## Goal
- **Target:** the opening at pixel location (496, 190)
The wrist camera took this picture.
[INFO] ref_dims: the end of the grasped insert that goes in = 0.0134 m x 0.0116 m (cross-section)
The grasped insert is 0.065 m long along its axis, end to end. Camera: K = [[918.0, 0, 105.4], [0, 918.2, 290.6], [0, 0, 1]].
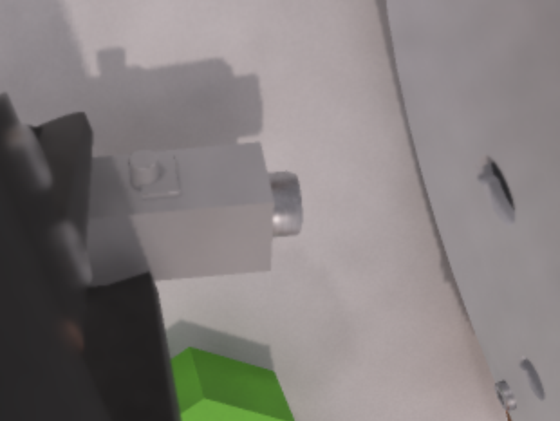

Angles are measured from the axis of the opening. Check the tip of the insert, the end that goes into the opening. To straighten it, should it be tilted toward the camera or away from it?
Toward the camera
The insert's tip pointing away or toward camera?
away
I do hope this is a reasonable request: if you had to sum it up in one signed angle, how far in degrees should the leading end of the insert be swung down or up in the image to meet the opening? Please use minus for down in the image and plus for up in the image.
+16°
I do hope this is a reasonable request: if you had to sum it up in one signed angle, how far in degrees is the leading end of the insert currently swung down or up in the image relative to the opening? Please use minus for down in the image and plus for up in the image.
-16°
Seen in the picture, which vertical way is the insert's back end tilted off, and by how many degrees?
Up, 16°
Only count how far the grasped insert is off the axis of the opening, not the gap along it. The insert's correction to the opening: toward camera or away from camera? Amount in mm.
Toward camera, 18.9 mm.
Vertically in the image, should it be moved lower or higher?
Lower
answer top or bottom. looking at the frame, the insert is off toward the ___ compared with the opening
top
